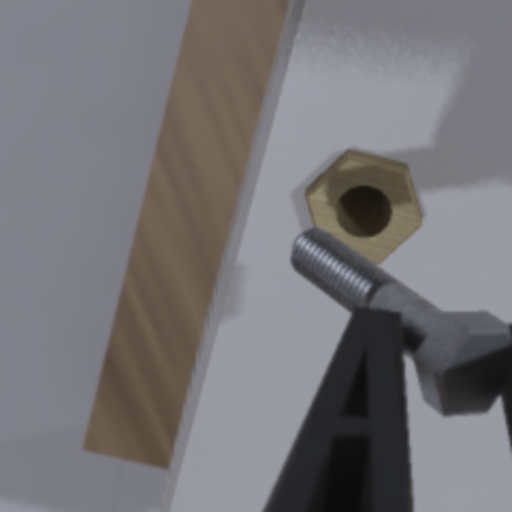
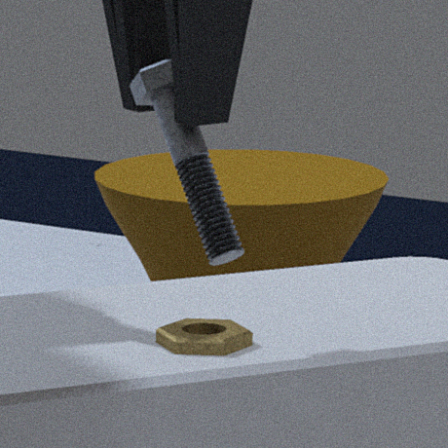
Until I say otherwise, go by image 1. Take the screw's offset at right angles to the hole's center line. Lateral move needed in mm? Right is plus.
5 mm
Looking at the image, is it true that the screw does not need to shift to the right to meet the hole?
No
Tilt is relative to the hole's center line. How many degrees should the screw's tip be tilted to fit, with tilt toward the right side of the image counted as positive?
32°
